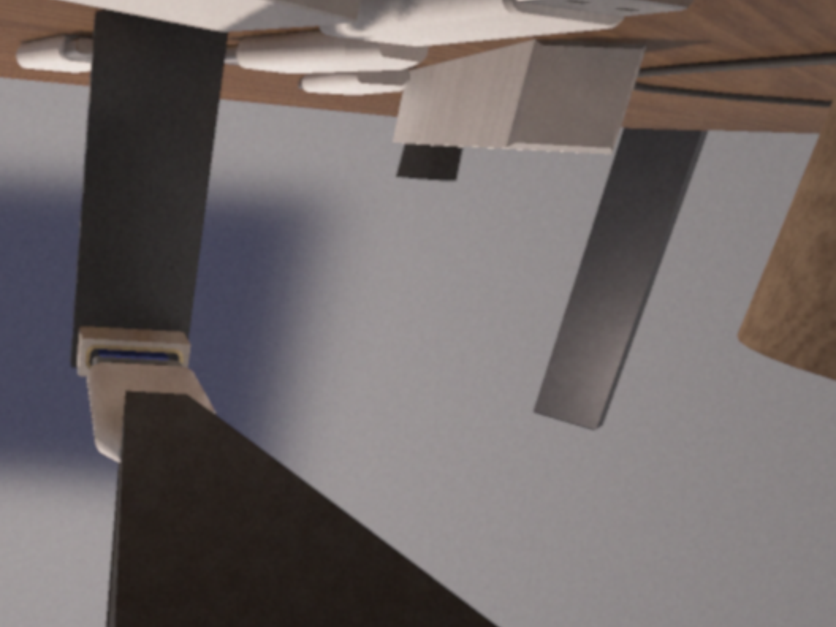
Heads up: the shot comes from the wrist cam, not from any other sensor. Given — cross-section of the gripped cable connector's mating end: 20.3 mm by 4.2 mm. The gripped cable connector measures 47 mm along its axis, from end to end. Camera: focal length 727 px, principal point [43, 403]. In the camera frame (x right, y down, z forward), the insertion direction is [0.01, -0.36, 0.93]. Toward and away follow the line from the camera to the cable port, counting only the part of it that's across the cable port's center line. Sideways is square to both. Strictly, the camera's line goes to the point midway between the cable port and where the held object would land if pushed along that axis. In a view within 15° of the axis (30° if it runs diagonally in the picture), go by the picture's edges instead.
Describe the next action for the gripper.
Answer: It's lined up and straight, so slide it straight in.
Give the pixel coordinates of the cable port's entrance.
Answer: [134, 360]
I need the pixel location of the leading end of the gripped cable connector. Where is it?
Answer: [136, 367]
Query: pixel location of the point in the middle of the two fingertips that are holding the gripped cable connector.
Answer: [151, 418]
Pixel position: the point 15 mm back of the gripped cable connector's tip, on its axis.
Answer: [144, 389]
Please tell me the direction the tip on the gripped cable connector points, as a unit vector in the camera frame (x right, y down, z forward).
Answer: [0.01, -0.36, 0.93]
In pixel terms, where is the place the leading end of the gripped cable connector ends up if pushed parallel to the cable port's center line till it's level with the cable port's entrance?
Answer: [134, 360]
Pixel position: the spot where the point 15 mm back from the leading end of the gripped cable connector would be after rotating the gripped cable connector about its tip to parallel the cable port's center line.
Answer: [144, 389]
